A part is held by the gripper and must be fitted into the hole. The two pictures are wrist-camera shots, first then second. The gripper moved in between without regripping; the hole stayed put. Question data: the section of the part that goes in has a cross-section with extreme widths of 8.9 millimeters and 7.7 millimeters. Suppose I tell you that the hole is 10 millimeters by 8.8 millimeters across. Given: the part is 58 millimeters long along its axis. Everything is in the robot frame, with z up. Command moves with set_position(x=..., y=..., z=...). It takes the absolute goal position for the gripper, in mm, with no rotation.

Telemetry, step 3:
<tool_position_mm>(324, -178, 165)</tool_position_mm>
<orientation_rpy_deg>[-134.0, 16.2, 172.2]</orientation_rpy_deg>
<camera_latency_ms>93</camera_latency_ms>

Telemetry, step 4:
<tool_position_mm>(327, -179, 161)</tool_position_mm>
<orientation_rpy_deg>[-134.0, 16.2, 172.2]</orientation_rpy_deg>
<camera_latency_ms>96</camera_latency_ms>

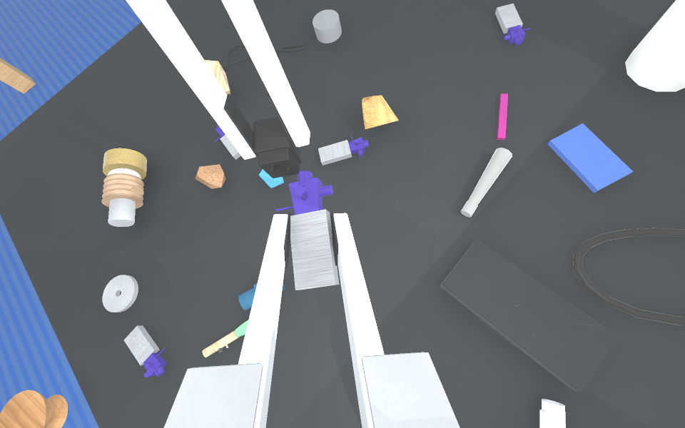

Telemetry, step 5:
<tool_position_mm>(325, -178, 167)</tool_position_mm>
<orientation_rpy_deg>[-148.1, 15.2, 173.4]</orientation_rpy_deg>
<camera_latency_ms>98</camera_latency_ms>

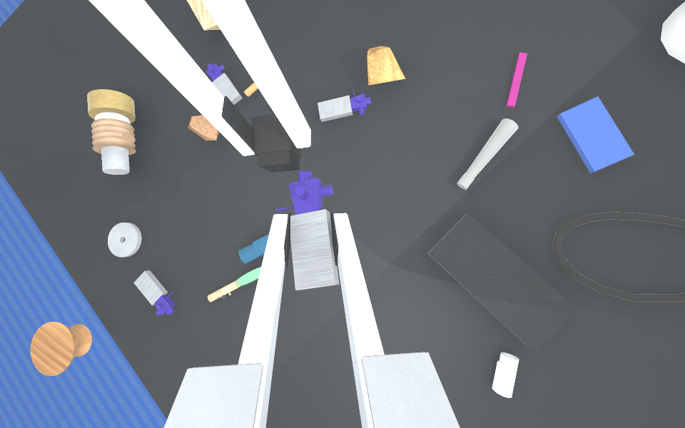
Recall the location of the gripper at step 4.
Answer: (327, -179, 161)
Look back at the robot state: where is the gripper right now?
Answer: (325, -178, 167)
